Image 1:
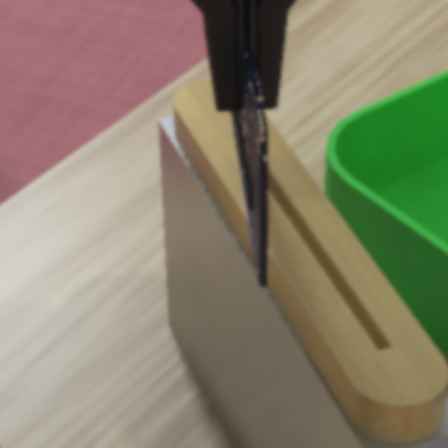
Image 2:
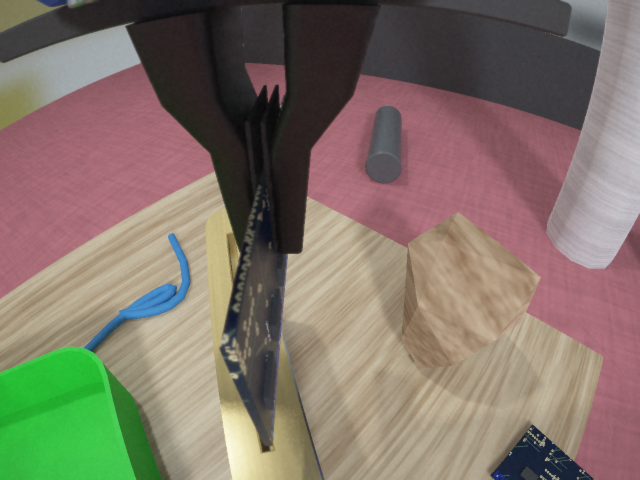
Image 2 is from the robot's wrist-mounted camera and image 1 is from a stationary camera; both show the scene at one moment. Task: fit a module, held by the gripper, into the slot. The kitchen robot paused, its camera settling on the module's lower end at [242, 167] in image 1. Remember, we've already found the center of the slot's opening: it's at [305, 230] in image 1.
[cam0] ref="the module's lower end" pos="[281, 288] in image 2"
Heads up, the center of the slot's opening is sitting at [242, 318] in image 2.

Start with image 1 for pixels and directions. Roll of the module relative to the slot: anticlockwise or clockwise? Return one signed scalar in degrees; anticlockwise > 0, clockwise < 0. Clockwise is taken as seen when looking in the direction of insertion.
-15
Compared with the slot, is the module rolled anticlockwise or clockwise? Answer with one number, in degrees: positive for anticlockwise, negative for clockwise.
-15
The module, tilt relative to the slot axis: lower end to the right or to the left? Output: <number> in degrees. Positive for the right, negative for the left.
0
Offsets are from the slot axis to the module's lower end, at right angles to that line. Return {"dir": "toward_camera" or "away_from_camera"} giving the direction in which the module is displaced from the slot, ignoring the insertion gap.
{"dir": "away_from_camera"}
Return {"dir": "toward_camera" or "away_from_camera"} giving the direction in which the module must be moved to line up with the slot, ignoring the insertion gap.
{"dir": "toward_camera"}
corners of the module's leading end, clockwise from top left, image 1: [223, 72], [230, 72], [266, 281], [258, 282]
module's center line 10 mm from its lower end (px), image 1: [242, 127]
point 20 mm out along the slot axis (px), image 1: [306, 154]
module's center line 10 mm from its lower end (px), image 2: [278, 259]
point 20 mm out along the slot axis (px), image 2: [229, 270]
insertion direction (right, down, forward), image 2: [0.00, 0.76, 0.66]
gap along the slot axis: 16.2 mm
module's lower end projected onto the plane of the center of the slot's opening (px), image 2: [286, 325]
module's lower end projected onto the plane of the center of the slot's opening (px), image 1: [243, 228]
